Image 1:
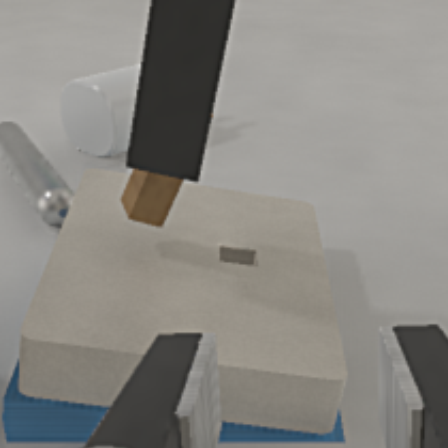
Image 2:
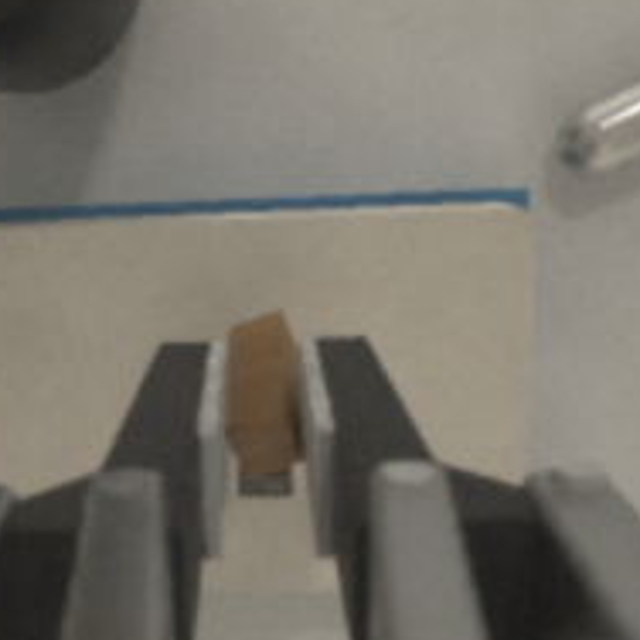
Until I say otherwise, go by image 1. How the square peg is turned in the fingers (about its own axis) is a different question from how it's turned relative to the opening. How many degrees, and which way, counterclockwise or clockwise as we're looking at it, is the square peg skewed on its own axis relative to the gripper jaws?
20 degrees counterclockwise

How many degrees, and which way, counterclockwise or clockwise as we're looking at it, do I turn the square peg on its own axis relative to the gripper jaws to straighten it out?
20 degrees clockwise

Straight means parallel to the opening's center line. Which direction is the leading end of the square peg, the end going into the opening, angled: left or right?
left

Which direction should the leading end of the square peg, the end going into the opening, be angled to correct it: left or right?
right

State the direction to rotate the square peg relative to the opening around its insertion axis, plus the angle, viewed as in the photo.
clockwise, 20°

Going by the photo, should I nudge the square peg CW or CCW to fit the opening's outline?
Nudge it 20° CW.

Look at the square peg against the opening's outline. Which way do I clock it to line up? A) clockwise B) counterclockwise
A

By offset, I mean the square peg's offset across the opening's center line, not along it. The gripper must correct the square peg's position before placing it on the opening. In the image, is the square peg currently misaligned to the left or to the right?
To the left

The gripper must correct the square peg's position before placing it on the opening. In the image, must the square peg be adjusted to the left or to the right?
To the right

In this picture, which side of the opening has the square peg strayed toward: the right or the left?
It has strayed toward the left.
